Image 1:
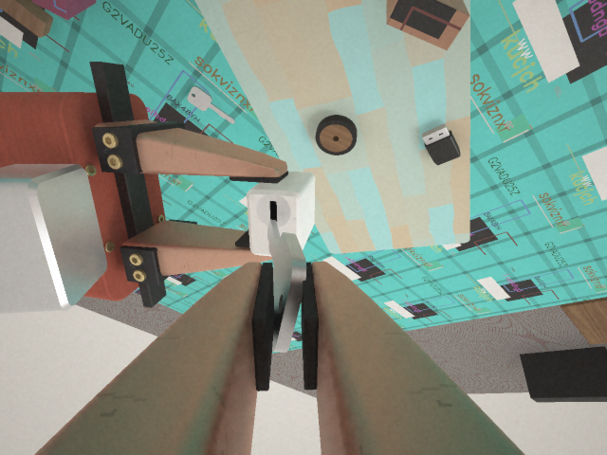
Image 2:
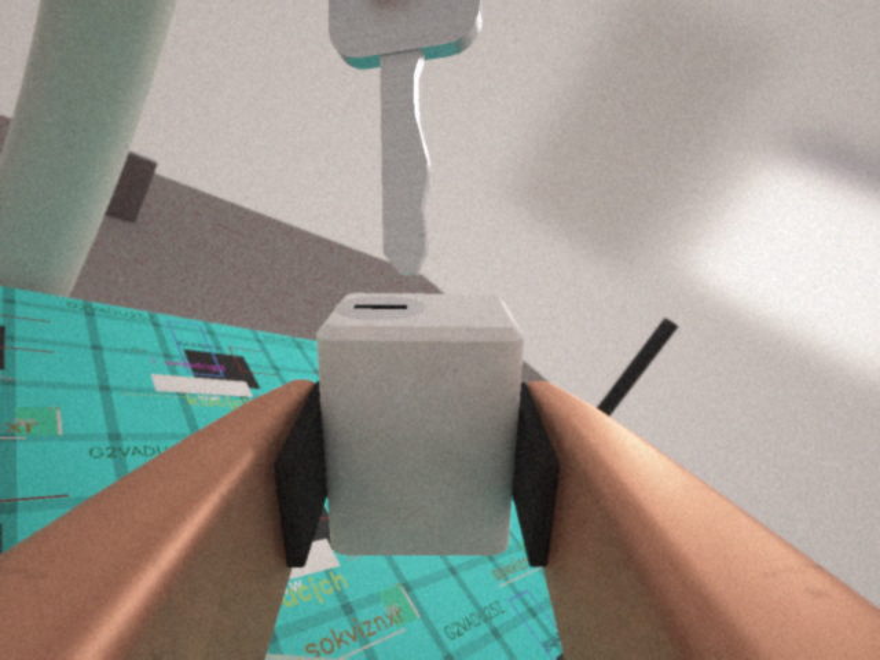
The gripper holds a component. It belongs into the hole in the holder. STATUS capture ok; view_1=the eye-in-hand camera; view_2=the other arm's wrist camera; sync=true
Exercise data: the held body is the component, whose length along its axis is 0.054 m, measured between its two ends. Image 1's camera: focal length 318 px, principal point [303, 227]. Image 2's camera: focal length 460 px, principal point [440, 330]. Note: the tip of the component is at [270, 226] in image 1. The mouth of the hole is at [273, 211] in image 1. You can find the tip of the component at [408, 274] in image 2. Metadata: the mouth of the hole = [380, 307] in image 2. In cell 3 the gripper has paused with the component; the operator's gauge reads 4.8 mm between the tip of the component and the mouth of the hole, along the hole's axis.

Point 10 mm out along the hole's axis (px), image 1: [265, 220]
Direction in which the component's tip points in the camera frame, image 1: [-0.17, -0.34, 0.93]
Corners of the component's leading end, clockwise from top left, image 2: [399, 273], [414, 272], [417, 274], [403, 275]
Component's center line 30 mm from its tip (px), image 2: [405, 66]
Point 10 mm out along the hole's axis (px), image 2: [379, 236]
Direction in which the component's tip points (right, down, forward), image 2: [0.02, 1.00, -0.04]
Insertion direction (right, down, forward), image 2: [-0.02, 0.95, 0.31]
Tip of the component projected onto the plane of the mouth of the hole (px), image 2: [409, 307]
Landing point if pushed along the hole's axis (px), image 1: [274, 221]
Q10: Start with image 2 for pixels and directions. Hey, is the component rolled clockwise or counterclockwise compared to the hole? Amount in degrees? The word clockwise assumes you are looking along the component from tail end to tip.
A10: Clockwise, 13°
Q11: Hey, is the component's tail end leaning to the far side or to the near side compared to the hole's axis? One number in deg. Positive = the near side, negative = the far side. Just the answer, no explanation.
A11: -20
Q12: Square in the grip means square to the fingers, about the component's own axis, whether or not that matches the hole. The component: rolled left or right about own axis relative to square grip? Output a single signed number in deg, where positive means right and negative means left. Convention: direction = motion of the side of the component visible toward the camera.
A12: -13
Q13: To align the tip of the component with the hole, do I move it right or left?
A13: Left
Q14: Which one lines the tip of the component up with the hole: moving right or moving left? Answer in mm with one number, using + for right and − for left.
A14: -4.1
